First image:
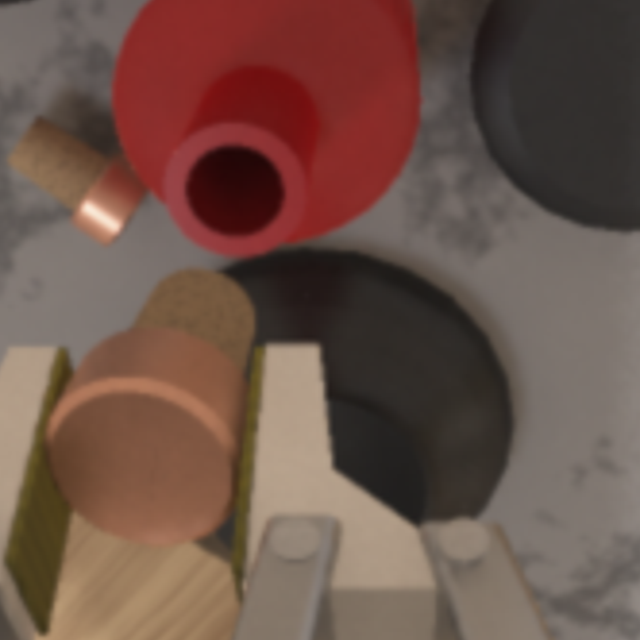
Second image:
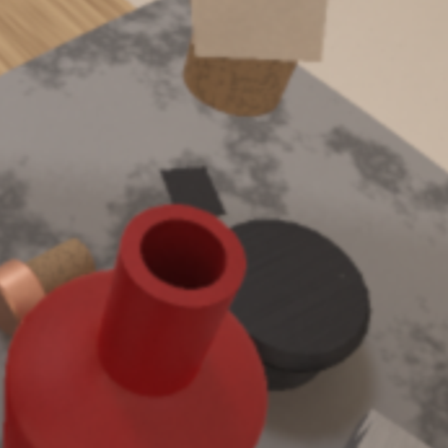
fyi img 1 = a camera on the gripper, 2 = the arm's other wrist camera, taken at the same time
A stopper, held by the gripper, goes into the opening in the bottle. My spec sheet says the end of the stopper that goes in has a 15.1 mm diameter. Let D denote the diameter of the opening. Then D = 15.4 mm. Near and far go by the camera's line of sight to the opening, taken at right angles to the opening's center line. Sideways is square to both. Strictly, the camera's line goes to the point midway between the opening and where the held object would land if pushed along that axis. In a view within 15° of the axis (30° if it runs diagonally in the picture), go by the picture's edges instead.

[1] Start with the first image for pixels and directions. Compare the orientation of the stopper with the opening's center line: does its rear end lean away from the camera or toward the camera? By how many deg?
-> 1° away
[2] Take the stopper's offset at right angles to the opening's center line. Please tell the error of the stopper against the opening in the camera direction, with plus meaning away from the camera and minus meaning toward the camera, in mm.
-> +2 mm
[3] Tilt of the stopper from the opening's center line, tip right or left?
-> right
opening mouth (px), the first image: (234, 191)
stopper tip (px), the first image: (200, 318)
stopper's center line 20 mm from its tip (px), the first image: (165, 404)
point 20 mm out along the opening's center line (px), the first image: (216, 245)
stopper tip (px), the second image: (232, 84)
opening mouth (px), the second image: (183, 253)
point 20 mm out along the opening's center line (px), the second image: (212, 173)
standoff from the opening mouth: 38 mm
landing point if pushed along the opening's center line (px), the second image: (173, 251)
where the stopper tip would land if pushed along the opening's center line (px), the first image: (236, 202)
